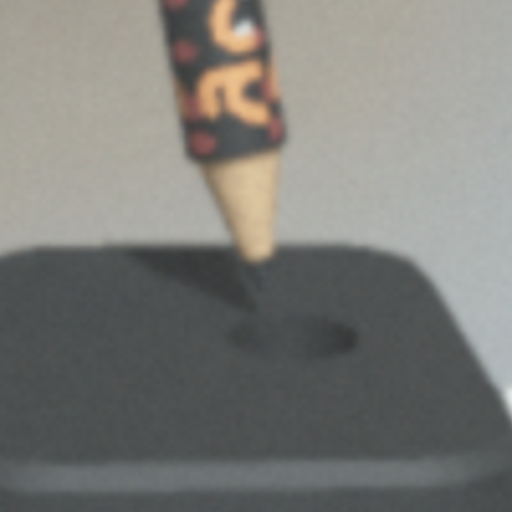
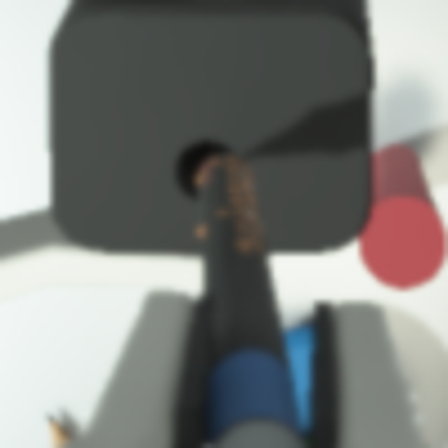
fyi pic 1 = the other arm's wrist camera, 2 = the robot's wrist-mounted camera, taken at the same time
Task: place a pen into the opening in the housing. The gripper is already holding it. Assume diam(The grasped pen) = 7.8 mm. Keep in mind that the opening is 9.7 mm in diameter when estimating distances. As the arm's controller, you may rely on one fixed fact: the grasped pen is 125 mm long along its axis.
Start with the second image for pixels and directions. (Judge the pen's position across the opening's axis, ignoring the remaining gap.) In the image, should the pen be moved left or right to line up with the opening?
Left
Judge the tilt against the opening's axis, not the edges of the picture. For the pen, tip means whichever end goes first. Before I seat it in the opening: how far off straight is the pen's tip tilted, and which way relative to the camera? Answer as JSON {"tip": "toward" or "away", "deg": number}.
{"tip": "away", "deg": 12}
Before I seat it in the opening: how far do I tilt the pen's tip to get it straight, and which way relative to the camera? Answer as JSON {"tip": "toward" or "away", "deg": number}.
{"tip": "toward", "deg": 12}
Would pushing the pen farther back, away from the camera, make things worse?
No
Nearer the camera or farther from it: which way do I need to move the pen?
Farther from it.
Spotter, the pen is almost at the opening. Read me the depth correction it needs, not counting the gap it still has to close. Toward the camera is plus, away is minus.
-2.3 mm
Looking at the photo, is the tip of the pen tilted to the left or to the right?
To the left.
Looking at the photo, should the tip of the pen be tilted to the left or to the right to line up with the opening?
To the right.
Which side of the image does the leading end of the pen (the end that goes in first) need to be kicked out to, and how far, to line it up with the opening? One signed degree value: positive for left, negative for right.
-3°
